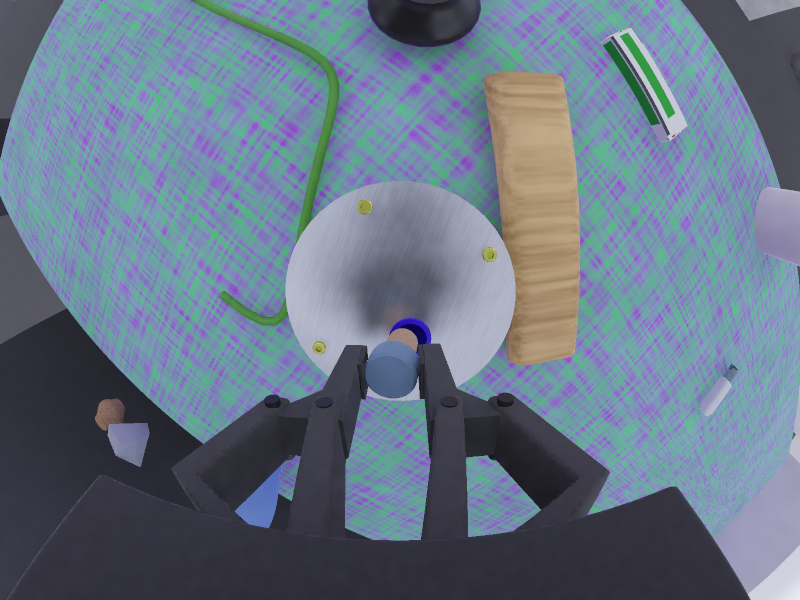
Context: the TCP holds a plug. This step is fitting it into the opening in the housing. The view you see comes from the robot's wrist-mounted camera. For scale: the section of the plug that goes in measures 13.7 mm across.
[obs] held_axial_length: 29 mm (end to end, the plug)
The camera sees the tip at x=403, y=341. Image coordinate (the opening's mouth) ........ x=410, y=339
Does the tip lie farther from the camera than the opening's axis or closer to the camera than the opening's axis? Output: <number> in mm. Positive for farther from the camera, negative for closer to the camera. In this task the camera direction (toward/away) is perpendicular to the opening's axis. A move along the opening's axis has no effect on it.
0.3
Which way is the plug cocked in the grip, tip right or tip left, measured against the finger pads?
Right
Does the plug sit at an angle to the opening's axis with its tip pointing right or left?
Right
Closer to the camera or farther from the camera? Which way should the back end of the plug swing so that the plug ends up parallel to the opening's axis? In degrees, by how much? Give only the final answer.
0 degrees
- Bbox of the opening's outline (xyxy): [393, 323, 426, 353]
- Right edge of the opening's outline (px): x=426, y=339
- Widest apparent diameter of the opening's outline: 33 px
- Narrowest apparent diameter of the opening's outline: 30 px
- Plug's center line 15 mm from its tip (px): x=396, y=358
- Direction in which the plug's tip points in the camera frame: [0.17, -0.31, 0.94]
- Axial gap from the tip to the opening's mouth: 2.1 mm
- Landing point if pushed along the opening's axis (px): x=403, y=339
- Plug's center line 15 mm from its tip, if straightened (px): x=402, y=359
